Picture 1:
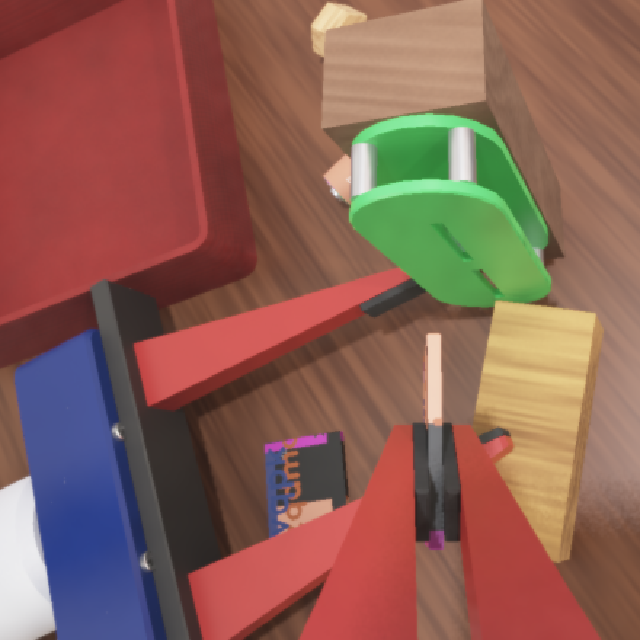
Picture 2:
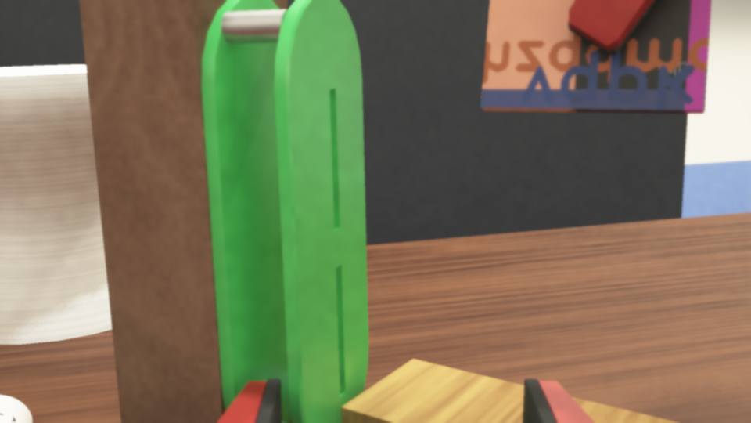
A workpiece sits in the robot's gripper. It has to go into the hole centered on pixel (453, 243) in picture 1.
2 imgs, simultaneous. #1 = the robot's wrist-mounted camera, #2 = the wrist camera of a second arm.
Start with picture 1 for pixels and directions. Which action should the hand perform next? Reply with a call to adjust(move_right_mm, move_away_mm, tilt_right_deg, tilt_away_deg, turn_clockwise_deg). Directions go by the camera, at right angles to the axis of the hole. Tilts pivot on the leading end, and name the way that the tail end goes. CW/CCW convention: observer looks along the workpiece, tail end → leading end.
adjust(4.4, 20.3, 0, 0, -19)
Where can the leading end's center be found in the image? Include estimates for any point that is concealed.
x=431, y=348
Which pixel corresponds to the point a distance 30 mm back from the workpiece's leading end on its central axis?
x=433, y=534
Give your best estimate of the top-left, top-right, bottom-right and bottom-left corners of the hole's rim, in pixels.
x=429, y=224, x=441, y=222, x=474, y=260, x=463, y=261
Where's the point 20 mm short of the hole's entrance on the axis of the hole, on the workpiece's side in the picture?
x=455, y=338
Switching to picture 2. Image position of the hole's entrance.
x=335, y=160
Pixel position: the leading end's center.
x=488, y=34
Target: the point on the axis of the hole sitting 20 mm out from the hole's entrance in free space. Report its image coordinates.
x=447, y=164
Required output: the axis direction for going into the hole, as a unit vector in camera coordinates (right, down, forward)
[-0.93, -0.06, 0.35]
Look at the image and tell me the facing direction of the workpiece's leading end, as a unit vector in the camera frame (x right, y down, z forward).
[-0.93, -0.06, 0.35]
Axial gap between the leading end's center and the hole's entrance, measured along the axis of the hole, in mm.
26.3 mm
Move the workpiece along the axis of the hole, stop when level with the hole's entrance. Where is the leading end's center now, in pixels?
x=334, y=37
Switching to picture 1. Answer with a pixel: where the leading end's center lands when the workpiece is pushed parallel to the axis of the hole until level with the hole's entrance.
x=429, y=206
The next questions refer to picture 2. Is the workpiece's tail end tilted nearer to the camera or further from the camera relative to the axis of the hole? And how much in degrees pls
0 degrees
